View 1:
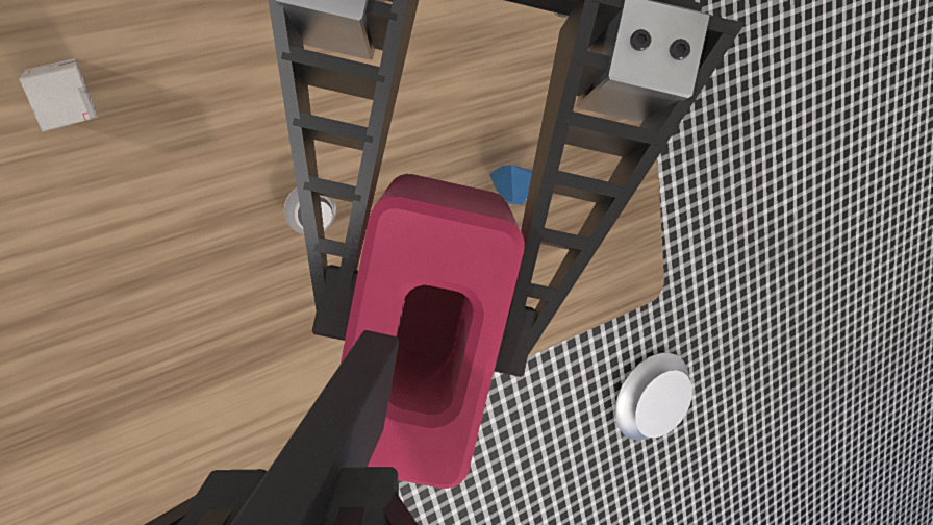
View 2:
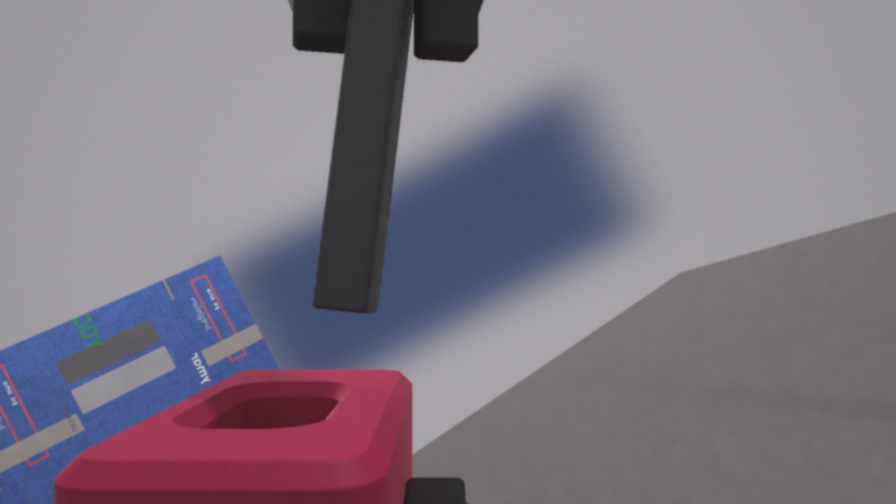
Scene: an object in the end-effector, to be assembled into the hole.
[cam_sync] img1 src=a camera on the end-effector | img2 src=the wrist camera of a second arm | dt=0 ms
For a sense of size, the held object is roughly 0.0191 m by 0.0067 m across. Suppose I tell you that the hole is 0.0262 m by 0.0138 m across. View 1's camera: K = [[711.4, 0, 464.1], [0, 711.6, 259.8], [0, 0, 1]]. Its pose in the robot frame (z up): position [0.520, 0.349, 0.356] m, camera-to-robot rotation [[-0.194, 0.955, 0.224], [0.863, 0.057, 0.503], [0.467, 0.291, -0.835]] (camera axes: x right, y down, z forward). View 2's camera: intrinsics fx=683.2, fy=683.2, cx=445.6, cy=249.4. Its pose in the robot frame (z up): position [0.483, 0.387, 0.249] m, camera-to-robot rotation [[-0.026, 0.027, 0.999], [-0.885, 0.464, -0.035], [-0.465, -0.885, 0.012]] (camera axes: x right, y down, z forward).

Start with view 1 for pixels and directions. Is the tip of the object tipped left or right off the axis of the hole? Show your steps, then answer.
Tip at (373, 381)
30 mm back along its center line: (323, 474)
If it were straight, that would be at (348, 468)
The difference has a component of 24.6 px left
At about 7.33 px/mm, that's 24.6 / 7.33 = 3.4 mm
Its tail end leans asin(3.4 / 30) = 7° that way, so its tip points right
Final answer: Right

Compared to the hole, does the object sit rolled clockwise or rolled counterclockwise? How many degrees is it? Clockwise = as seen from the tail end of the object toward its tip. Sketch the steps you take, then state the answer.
Across its tip, its midline runs from (355, 377) to (391, 385)
Matched to the hole, that would run from (355, 376) to (391, 386)
So it's rolled about 2° counterclockwise
Final answer: Counterclockwise, 2°

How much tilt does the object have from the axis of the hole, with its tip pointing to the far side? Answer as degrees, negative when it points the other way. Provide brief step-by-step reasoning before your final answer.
If it were straight, the object would be seen about 24° from end-on
It's seen about 28° from end-on
Its tail end leans 28 - 24 = 4° to the far side, so its tip points to the near side
Final answer: -4

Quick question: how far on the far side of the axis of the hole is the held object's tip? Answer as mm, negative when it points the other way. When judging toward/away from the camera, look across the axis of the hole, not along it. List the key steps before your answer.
View 1: tip at (373, 381), hole at (428, 354)
View 2: tip at (347, 310), hole at (273, 400)
Let g be the gap along the axis, d the offset away from view 1's camera, and s the offset to the right in view 1
s ≈ -9.0 mm
In view 1 it looks 5.6 mm out along the axis: 0.36 g + 0.93 d + 0.08 s = 5.6
In view 2 it looks 11.1 mm out along the axis: 0.98 g + 0.18 d + 0.04 s = 11.1
Solving: g = 11.2 mm, d = 2.4 mm
Final answer: 2.4

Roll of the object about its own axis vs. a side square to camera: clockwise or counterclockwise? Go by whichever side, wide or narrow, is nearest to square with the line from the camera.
Counterclockwise
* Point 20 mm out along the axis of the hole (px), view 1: (423, 398)
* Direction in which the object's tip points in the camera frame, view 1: [0.11, -0.26, 0.96]
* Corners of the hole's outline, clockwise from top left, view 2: (177, 424), (248, 383), (343, 383), (306, 424)
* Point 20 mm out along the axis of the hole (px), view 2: (274, 242)
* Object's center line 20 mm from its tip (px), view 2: (366, 160)
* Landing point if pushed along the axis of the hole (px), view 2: (347, 396)
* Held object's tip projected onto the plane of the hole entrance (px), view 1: (379, 358)

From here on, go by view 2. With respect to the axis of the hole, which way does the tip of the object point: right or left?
Left

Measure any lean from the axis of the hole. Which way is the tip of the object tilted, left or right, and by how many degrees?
Left, 7 degrees

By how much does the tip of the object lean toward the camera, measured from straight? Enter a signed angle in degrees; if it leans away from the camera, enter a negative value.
2°
